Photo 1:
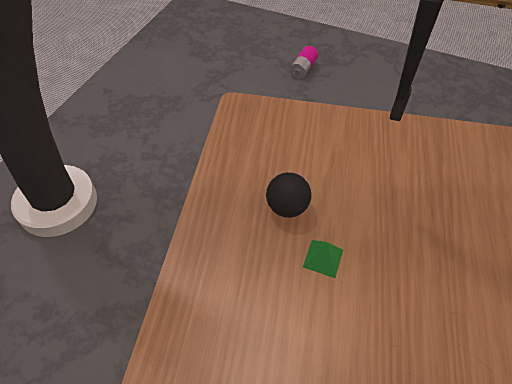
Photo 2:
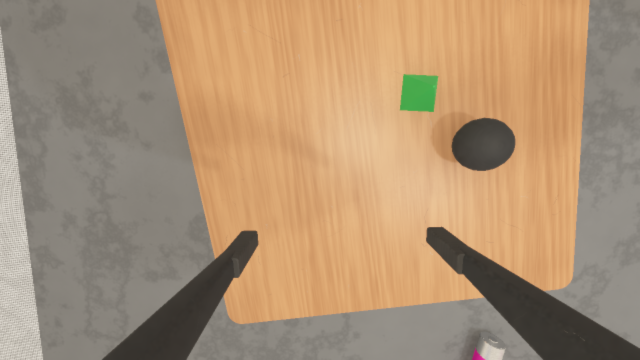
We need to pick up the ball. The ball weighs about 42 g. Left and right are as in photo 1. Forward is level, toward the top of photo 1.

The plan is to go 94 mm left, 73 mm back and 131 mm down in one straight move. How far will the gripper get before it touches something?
About 169 mm
